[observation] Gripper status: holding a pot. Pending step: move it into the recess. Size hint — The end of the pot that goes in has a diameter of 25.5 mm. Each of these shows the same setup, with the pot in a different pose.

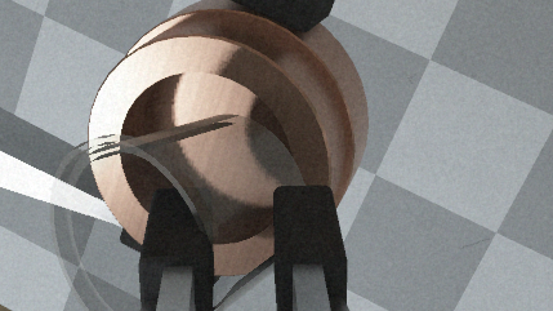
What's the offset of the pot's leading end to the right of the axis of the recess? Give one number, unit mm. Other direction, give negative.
8.4

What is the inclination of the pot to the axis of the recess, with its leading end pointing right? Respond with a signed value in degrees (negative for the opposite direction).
21

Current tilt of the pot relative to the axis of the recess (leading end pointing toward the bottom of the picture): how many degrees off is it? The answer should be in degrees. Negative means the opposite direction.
1

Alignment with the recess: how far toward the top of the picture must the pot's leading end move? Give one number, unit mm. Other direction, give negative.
1.9
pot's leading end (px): [241, 193]
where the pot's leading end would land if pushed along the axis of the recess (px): [253, 178]
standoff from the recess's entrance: 6.2 mm

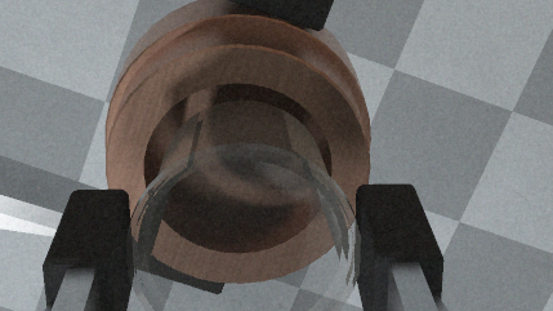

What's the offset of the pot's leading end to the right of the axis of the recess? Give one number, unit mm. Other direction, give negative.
0.8

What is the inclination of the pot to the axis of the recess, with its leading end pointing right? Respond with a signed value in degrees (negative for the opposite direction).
0

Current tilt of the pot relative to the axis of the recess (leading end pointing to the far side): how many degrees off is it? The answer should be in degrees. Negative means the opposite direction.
0

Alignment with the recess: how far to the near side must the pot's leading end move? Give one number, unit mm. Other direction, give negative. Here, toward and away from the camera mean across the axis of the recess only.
0.0
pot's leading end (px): [242, 174]
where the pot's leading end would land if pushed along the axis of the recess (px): [242, 171]
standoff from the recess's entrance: 1.0 mm

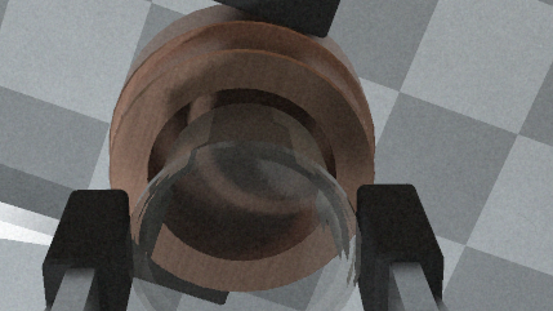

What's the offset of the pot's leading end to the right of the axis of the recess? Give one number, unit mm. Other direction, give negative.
0.6

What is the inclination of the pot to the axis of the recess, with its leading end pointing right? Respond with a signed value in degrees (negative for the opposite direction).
0

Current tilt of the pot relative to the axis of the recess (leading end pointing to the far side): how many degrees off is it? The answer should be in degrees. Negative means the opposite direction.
0

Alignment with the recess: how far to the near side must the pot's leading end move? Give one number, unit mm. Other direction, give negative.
0.0
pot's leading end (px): [245, 178]
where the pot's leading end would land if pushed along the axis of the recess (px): [245, 177]
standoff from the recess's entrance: 0.2 mm

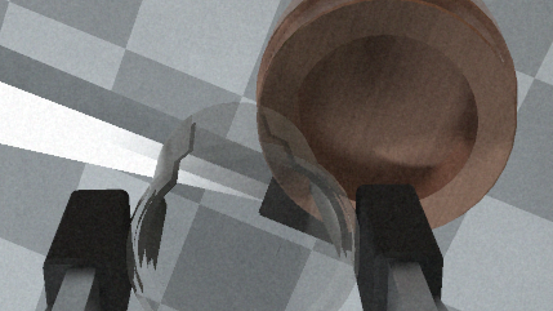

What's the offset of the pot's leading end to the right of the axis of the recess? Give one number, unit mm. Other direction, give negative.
-21.9

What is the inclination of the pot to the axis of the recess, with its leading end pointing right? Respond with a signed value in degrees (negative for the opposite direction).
-11

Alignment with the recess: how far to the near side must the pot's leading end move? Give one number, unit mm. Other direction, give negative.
9.4
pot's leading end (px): [235, 177]
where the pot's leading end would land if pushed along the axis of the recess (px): [245, 149]
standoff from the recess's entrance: 11.2 mm

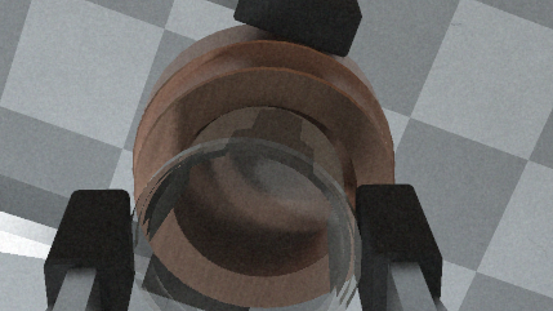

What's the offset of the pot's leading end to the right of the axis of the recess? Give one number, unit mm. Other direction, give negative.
-0.1

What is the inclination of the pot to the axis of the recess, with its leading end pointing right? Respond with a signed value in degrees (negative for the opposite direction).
7

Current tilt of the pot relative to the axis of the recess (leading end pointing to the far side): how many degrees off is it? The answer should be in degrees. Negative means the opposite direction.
0

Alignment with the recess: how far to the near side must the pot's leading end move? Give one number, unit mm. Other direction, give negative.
-2.7
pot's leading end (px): [263, 182]
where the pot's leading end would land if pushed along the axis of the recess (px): [262, 178]
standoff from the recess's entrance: 1.7 mm
